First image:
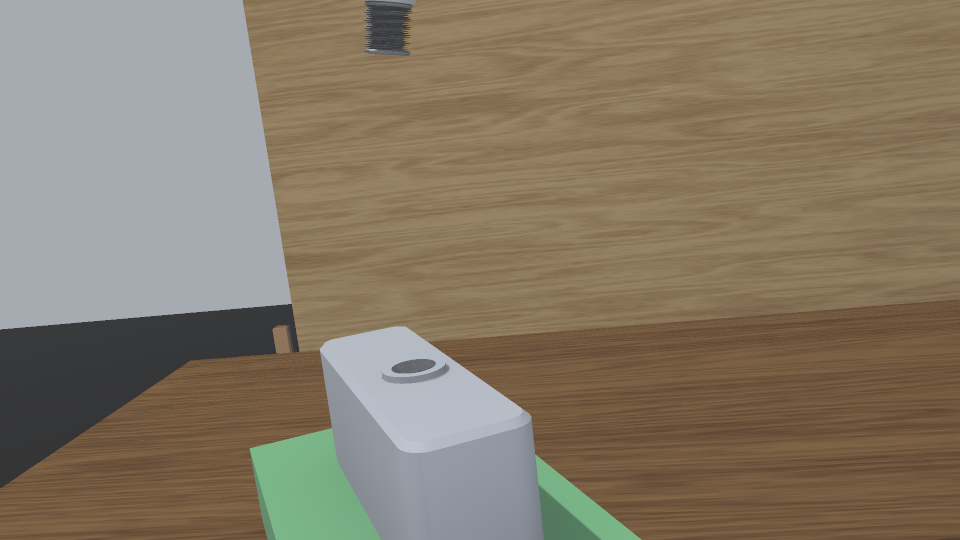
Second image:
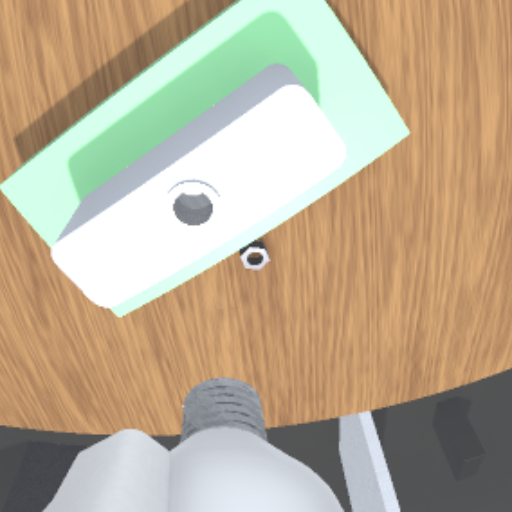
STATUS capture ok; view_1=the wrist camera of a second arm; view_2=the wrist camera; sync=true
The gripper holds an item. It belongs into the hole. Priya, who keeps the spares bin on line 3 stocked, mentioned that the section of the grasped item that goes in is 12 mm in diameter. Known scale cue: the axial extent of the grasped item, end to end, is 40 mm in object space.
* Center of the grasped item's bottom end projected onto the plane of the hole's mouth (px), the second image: (223,186)
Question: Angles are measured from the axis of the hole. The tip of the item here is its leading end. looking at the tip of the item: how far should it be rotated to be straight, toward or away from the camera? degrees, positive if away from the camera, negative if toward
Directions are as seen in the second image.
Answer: -11°
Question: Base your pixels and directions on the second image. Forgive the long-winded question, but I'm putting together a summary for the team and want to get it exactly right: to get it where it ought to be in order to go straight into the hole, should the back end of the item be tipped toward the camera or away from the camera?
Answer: Away
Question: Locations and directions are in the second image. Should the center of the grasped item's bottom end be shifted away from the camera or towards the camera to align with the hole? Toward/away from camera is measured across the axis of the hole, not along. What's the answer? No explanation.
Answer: Away
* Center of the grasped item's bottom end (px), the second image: (222,404)
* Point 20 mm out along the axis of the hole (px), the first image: (404,297)
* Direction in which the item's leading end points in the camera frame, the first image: [-0.07, 0.97, 0.25]
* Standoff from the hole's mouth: 0.0841 m
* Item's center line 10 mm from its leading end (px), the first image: (388,12)
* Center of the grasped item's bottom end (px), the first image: (387,54)
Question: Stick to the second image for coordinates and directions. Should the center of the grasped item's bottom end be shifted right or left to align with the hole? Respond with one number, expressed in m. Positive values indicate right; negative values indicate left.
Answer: -0.0090
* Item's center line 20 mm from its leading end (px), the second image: (224,500)
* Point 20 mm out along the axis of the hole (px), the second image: (188,240)
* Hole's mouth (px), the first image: (413,366)
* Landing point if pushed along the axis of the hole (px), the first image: (429,377)
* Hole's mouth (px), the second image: (193,208)
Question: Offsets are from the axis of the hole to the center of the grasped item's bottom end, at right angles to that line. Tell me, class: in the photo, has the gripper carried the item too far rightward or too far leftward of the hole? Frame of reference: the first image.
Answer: It has carried it too far rightward.
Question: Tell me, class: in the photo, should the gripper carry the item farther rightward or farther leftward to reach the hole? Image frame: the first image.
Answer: It should carry it farther leftward.
